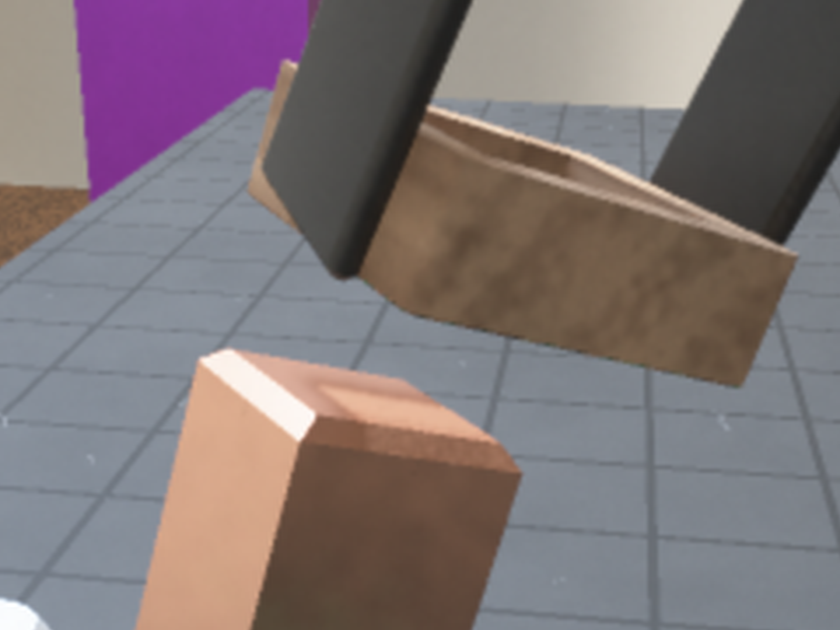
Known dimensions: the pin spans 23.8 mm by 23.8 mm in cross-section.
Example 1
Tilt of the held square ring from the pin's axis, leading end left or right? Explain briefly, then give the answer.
Leading end at [487, 288]
10 mm back along its center line: [524, 182]
If it were straight, that would be at [520, 180]
The difference has a component of 4.5 px right
At about 10.98 px/mm, that's 4.5 / 10.98 = 0.4 mm
Its tail end leans asin(0.4 / 10) = 2° that way, so its leading end points left
Final answer: left

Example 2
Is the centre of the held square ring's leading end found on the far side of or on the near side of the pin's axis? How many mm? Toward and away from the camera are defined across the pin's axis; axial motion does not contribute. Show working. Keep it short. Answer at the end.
Leading end at [487, 288], pin at [363, 395]
Gap along the axis ≈ 12.5 mm
Pushed straight on, it lands at [449, 415]
Its miss has a component of 5.2 px to the far side
Scale that way ≈ 2.06 px/mm
Offset = 5.2 / 2.06 = 2.5 mm
Final answer: far side, 2.5 mm

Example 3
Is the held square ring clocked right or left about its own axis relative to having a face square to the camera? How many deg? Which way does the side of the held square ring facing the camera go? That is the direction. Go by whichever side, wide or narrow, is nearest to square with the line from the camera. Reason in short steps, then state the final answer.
Across its leading end, its midline runs from [314, 246] to [638, 324]
Square to the camera, that would run from [301, 221] to [673, 354]
So it's rolled about 33° right
Final answer: right, 33 degrees

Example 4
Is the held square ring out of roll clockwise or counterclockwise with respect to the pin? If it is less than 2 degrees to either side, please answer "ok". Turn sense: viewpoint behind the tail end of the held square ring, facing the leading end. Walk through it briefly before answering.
Across its leading end, its midline runs from [314, 246] to [638, 324]
Matched to the pin, that would run from [316, 247] to [636, 323]
So it's rolled about 1° clockwise
Final answer: ok

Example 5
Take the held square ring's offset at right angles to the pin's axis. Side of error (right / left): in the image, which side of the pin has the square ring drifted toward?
Right

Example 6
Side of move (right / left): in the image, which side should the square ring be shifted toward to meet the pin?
Left

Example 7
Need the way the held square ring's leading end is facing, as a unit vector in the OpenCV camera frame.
[-0.31, 0.86, 0.41]

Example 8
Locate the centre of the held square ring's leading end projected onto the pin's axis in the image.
[399, 264]

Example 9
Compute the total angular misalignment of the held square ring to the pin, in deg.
4 degrees
